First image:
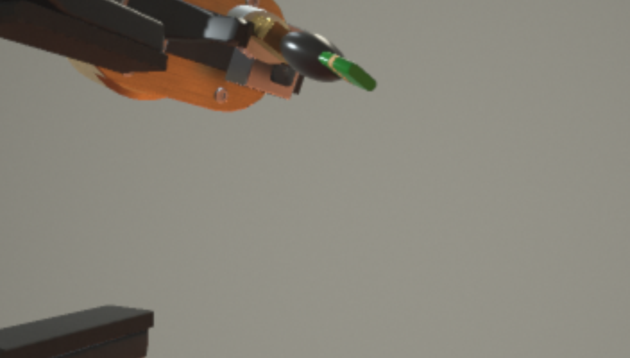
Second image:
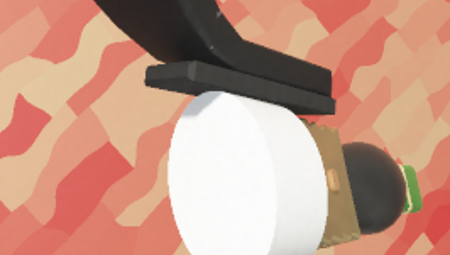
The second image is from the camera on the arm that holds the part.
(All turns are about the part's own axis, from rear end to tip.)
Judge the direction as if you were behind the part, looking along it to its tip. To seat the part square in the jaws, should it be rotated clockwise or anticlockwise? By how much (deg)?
clockwise, 16.6°
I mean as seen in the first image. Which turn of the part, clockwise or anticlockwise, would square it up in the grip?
anticlockwise
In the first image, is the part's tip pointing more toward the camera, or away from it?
toward
